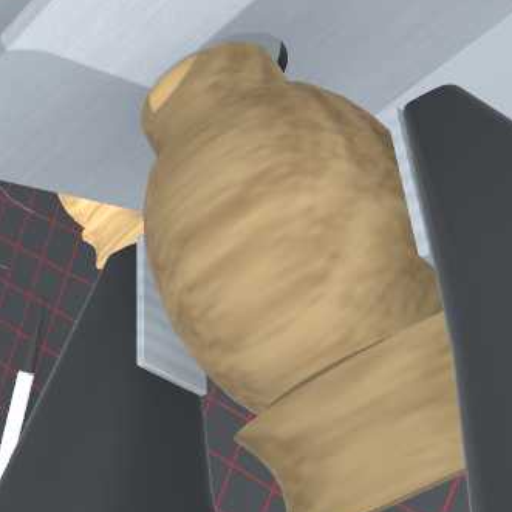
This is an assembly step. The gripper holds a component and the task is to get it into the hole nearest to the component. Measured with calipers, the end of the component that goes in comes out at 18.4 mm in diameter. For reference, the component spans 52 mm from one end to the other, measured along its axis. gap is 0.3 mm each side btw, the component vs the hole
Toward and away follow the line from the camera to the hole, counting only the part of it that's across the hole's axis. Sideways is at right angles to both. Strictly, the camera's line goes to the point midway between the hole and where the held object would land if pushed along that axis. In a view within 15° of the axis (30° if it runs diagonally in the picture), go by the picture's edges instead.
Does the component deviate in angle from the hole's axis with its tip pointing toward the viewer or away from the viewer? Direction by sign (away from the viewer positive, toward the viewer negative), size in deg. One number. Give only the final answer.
-1
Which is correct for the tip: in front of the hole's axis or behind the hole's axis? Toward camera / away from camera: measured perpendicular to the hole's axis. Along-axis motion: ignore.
in front
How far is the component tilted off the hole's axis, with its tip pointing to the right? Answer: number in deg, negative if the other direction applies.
-1
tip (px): (205, 92)
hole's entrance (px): (218, 88)
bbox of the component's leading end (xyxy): [141, 41, 268, 136]
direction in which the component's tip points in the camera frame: [-0.37, -0.84, 0.40]
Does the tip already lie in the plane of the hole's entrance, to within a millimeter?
yes
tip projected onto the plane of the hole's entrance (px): (204, 89)
